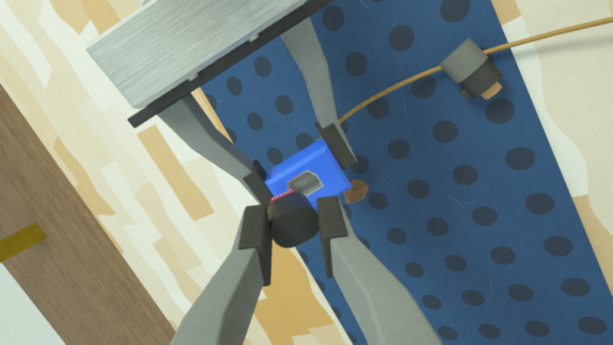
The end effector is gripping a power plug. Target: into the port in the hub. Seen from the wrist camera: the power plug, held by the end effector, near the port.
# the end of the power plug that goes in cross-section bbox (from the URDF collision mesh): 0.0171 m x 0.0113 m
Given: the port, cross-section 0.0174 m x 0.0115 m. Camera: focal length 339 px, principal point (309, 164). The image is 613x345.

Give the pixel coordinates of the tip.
(285, 202)
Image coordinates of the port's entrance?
(303, 185)
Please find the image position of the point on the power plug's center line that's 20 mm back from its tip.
(290, 214)
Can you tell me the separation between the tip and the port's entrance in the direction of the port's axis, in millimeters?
11.6
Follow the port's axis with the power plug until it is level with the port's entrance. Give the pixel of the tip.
(286, 195)
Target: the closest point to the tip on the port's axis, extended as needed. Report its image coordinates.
(304, 191)
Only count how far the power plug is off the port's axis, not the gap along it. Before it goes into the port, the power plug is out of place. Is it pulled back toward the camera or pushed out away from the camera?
Pushed out
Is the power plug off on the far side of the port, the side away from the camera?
Yes
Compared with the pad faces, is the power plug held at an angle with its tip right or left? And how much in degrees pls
8° left
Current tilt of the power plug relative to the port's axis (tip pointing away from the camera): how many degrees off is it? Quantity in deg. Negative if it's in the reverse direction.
4
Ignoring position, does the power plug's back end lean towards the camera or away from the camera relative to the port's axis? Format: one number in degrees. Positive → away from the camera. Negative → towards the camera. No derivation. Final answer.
-4
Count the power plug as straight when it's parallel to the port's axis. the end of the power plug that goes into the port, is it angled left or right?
left
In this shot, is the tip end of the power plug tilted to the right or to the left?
It's tilted to the left.
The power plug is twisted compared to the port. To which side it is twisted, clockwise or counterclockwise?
Clockwise
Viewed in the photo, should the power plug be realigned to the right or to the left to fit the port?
Right
